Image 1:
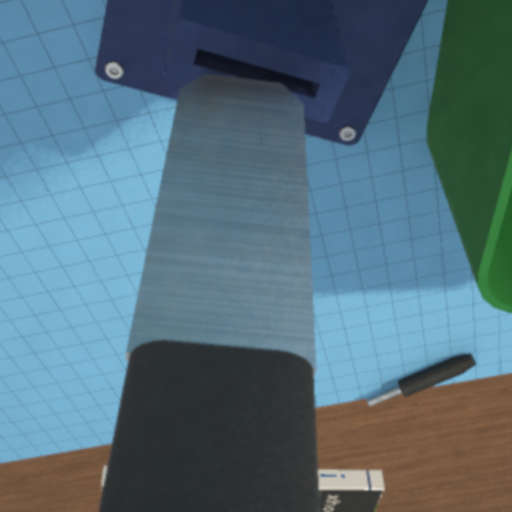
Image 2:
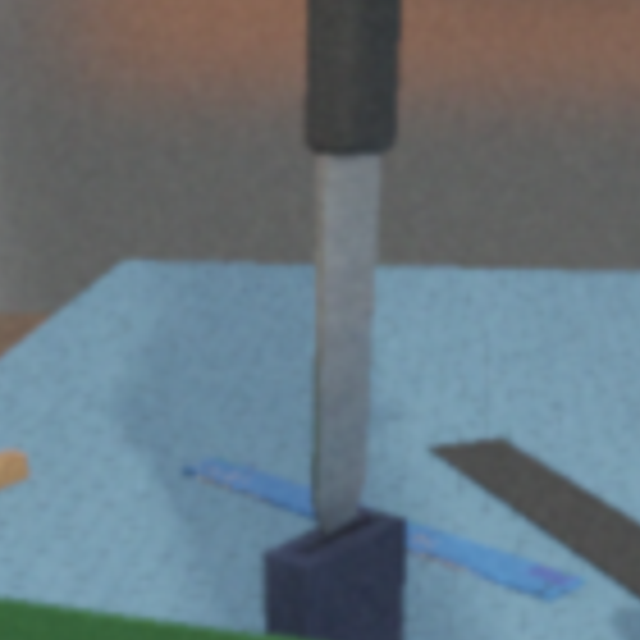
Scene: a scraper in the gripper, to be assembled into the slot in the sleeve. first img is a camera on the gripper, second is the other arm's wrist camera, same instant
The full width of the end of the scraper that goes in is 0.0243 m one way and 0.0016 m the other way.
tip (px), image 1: (243, 80)
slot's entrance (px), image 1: (257, 74)
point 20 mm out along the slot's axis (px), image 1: (261, 128)
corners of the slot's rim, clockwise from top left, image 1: (197, 48), (320, 83), (314, 98), (193, 64)
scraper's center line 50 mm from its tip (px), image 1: (231, 238)
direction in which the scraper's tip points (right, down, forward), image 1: [0.00, -0.69, 0.72]
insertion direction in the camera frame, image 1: [-0.05, -0.70, 0.71]
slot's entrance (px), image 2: (336, 535)
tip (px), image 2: (338, 525)
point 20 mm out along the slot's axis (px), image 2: (336, 446)
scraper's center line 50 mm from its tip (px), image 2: (346, 288)
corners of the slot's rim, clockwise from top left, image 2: (292, 552), (365, 516), (378, 519), (305, 556)
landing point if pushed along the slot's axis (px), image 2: (338, 530)
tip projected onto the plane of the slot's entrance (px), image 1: (243, 77)
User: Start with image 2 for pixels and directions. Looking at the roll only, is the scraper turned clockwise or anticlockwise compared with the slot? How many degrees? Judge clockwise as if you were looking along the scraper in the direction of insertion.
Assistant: anticlockwise, 11 degrees
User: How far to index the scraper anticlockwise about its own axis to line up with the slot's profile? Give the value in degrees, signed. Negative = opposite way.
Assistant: -11
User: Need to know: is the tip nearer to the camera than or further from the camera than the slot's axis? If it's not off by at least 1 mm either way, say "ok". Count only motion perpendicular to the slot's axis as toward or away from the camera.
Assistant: further
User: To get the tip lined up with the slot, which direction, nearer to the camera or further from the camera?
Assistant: nearer
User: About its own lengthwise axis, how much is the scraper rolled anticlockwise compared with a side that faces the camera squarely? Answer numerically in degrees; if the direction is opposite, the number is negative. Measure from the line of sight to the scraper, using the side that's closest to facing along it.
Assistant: -26
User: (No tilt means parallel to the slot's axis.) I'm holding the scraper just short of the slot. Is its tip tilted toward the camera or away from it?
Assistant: Toward the camera.
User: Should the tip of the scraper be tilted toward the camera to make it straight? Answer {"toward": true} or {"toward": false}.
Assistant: {"toward": false}
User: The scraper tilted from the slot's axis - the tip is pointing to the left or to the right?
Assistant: left
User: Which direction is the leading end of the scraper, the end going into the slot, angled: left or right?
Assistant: left
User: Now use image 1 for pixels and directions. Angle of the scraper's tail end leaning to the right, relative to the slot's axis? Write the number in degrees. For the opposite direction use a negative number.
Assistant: -3
